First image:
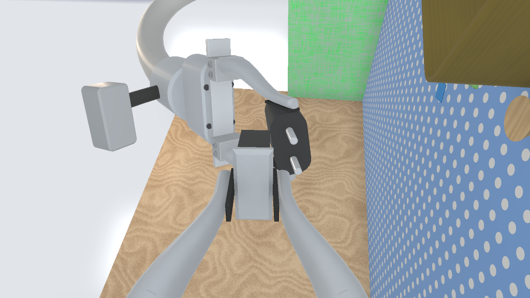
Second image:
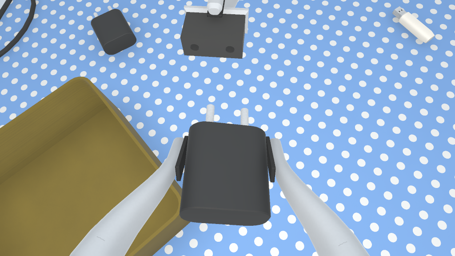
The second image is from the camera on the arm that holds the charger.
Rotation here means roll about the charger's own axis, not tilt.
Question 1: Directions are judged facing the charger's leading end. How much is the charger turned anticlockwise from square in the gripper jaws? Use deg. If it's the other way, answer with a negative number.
9

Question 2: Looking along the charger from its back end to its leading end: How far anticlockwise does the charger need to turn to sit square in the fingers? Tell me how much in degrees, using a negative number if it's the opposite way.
9

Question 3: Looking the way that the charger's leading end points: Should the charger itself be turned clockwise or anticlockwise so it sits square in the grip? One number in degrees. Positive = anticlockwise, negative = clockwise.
9

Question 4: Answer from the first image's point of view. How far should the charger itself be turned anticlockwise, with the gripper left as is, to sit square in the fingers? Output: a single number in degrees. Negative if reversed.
-9
